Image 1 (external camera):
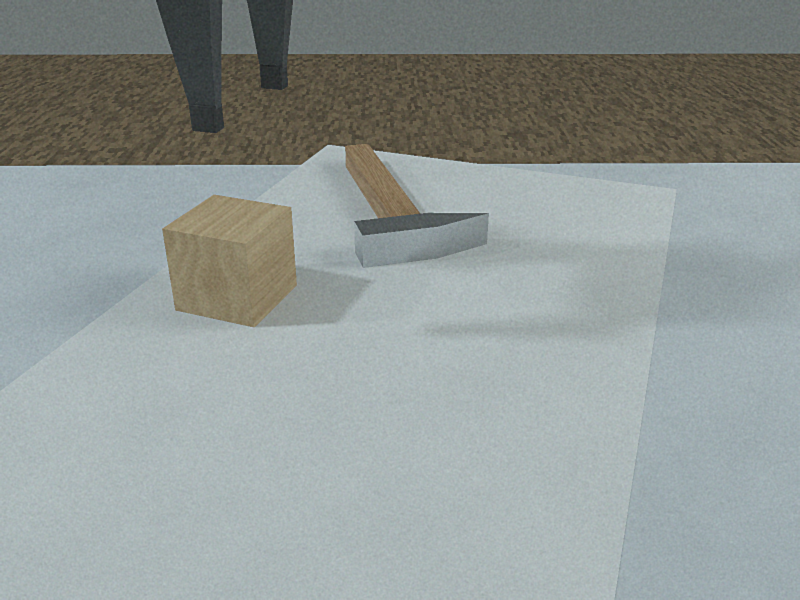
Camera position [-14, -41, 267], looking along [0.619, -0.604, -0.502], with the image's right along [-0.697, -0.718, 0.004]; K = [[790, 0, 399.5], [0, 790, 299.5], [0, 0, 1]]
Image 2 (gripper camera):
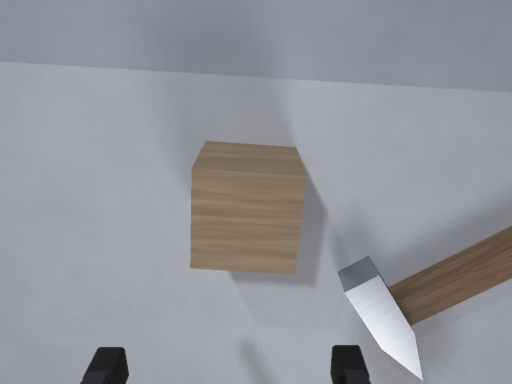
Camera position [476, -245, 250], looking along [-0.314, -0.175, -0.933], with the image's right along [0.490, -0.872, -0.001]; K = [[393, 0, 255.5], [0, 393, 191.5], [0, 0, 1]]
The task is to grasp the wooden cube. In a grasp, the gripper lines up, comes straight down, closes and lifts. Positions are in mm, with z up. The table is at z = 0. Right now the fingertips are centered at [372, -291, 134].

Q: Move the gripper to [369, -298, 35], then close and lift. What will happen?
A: It's held firmly, and lifts cleanly.

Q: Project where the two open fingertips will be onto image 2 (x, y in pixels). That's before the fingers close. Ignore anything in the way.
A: [184, 247] and [309, 245]
